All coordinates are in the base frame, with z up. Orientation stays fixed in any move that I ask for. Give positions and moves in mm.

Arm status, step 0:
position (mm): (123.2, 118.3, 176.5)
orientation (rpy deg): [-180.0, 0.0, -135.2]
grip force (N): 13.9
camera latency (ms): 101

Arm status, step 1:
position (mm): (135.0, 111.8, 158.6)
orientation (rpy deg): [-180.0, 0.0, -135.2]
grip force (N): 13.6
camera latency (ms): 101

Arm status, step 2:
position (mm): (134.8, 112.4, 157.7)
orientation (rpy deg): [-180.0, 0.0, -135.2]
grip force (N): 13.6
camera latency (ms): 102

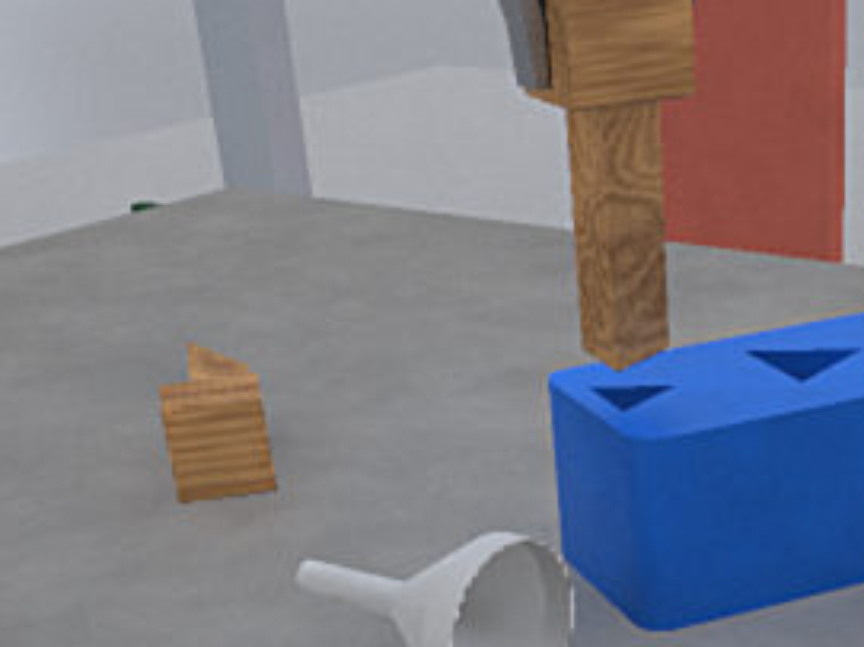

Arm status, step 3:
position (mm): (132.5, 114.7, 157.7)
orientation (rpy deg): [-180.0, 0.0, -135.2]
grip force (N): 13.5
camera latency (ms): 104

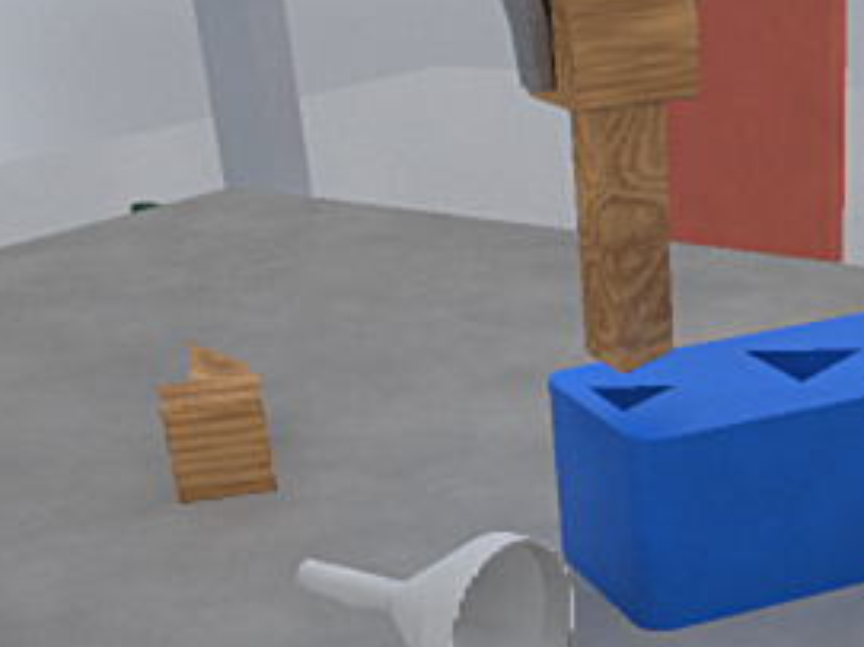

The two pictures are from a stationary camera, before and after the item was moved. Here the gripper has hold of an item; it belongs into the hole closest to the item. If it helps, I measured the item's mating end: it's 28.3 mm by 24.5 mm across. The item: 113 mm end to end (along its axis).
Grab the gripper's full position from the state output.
(132.5, 114.7, 157.7)

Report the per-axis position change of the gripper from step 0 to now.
(9.3, -3.6, -18.8)
